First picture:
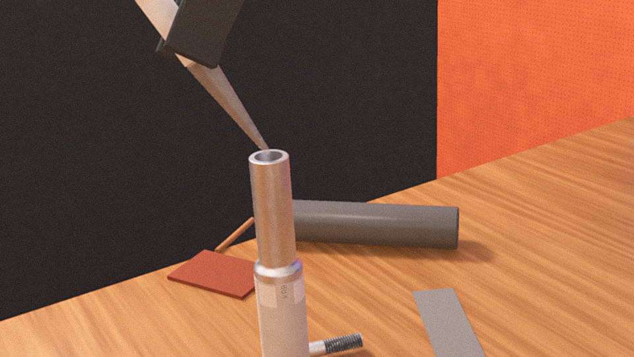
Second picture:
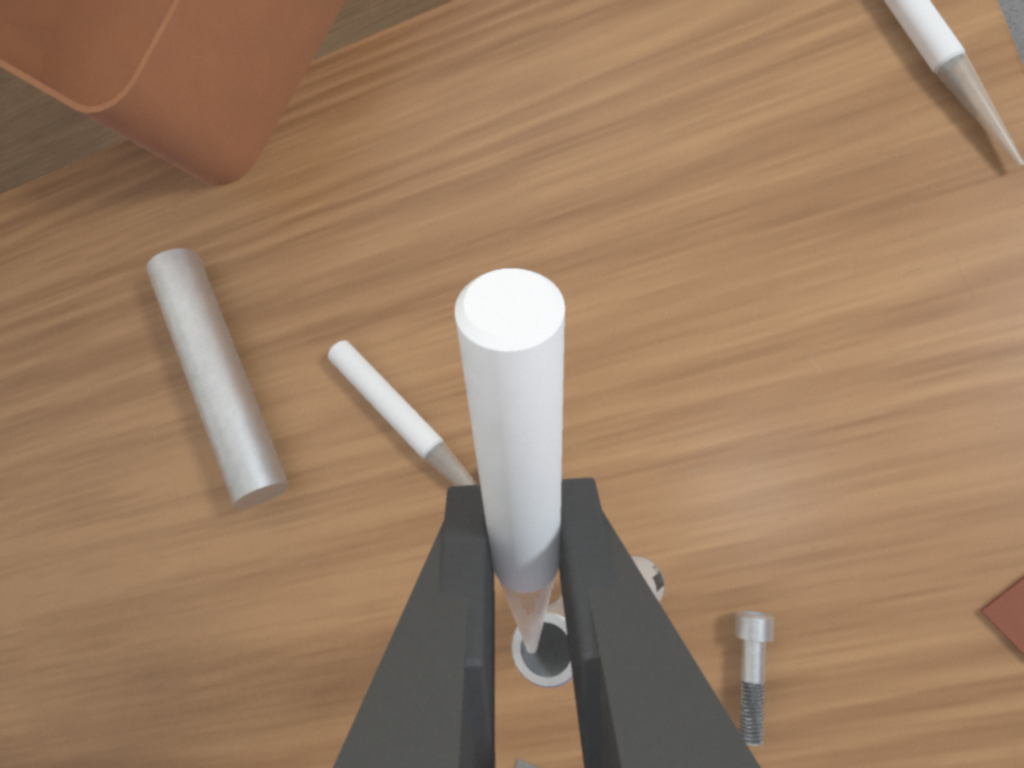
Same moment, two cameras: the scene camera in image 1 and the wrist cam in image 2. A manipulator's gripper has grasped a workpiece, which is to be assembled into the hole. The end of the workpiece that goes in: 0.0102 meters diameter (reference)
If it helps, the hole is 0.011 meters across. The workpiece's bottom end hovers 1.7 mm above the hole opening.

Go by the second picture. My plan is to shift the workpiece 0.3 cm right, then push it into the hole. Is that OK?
Not yet. Swing the workpiece's tail end 13° left and 28° down in the image, pivoting on its tip. Then make that move, and slide it straight in.
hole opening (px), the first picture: [268, 156]
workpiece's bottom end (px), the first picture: [269, 154]
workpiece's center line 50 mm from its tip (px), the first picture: [186, 43]
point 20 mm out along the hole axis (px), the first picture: [264, 105]
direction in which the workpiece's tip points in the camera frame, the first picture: [0.57, 0.78, 0.26]
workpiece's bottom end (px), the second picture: [531, 648]
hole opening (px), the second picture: [545, 649]
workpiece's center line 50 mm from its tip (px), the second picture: [524, 544]
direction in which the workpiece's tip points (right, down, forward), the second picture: [0.04, 0.59, 0.80]
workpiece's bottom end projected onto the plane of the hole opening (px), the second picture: [533, 646]
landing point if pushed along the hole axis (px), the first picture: [269, 158]
